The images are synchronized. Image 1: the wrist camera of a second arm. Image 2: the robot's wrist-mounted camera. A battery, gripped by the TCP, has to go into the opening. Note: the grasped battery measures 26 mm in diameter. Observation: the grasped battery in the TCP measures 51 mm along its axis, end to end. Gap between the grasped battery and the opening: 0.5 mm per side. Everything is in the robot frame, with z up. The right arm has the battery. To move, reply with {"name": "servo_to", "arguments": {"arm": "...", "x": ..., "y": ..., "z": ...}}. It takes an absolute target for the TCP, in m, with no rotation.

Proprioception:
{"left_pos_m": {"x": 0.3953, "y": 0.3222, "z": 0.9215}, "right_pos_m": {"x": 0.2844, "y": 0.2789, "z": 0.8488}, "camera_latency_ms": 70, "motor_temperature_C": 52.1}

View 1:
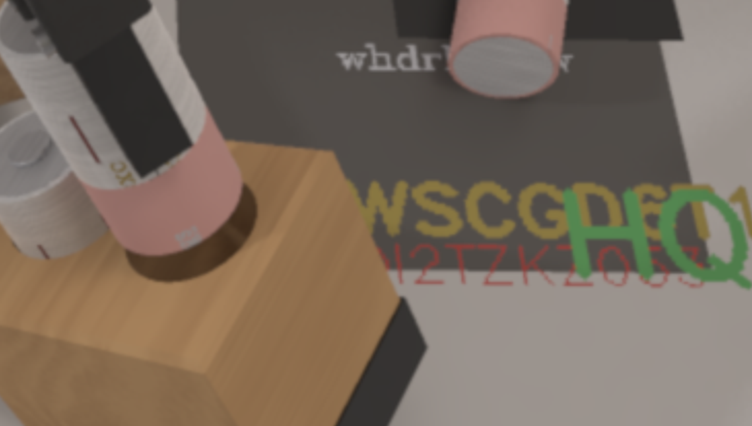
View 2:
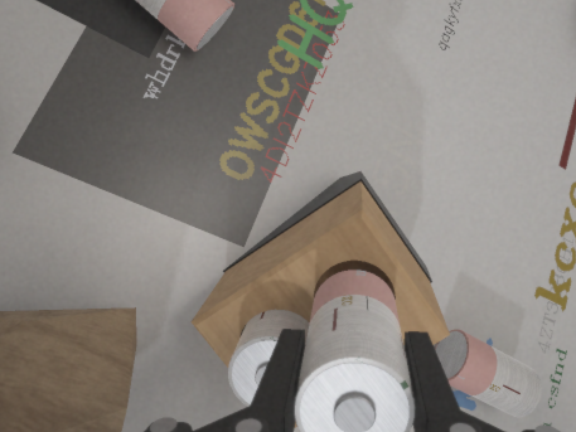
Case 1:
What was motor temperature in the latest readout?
52.1 C
